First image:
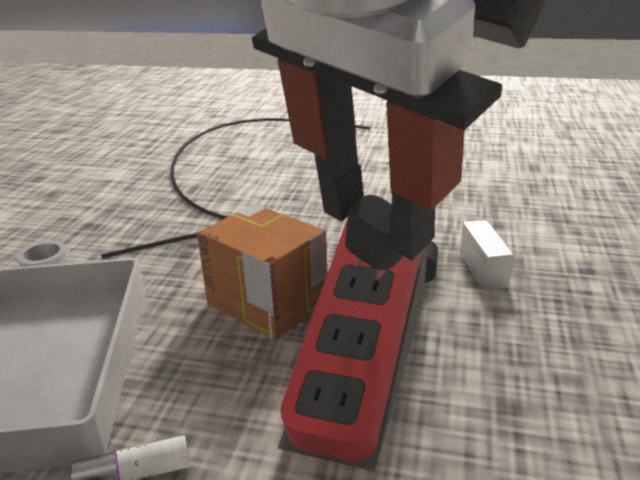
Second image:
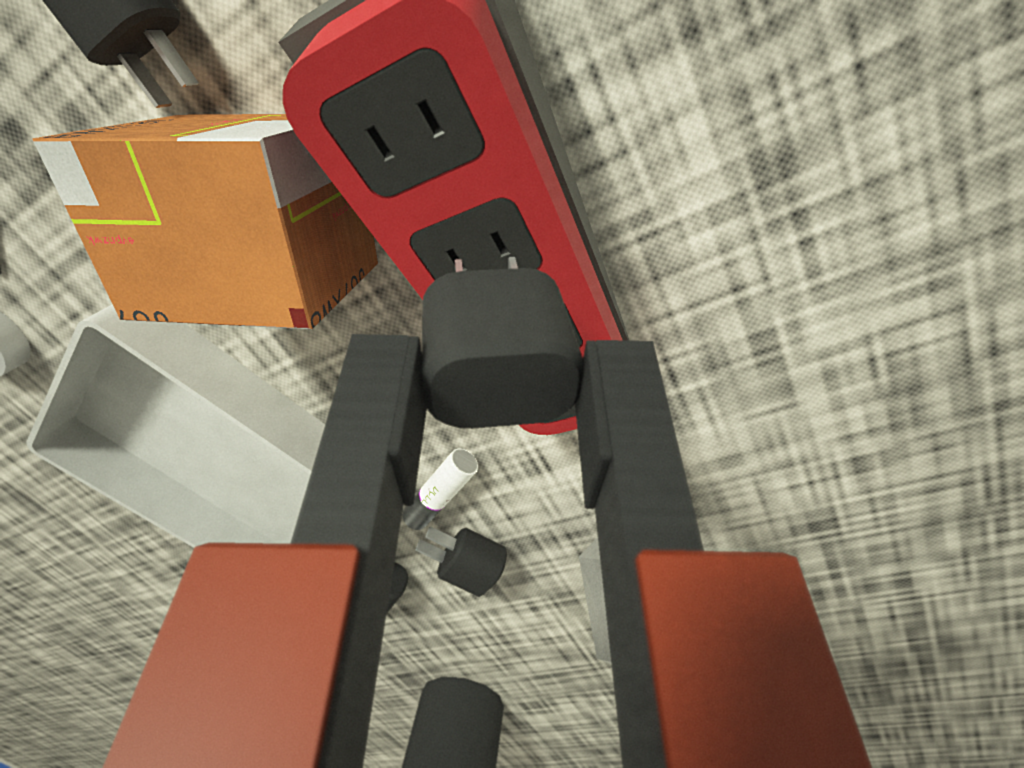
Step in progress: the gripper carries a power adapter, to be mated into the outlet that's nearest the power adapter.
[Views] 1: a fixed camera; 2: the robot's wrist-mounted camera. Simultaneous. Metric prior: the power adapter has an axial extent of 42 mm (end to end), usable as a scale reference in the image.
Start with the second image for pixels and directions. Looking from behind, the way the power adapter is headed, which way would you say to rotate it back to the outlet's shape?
Counterclockwise.
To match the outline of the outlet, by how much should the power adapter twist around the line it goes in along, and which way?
Anticlockwise, 26°.
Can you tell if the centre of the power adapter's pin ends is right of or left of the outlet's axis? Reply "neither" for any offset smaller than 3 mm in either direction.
neither
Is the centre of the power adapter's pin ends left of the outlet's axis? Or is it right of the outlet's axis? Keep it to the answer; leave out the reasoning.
Right
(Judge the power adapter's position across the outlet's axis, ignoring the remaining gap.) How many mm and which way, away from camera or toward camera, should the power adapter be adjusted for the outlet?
3.3 mm away from the camera.
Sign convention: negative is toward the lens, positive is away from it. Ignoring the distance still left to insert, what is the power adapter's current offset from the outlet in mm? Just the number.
-3.3
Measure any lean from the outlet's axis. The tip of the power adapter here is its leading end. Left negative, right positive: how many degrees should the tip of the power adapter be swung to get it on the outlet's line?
7°
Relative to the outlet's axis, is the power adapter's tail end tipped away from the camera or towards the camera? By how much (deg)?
7° towards
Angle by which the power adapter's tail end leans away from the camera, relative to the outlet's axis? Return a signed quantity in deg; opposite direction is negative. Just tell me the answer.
-7
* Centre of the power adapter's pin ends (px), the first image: [370, 270]
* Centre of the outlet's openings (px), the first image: [363, 284]
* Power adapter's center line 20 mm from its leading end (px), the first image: [374, 244]
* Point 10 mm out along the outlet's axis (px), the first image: [362, 272]
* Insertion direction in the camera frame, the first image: [0.12, 0.67, 0.73]
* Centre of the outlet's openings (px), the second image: [477, 252]
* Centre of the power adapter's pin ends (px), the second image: [485, 269]
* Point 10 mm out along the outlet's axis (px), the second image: [475, 277]
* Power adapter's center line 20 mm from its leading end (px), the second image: [493, 319]
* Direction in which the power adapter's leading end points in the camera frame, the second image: [-0.12, -0.69, 0.72]
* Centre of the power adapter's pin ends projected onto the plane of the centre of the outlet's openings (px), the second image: [486, 242]
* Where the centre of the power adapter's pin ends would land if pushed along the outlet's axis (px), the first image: [371, 282]
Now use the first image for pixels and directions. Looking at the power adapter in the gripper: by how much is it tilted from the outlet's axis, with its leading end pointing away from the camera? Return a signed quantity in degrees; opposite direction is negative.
+1
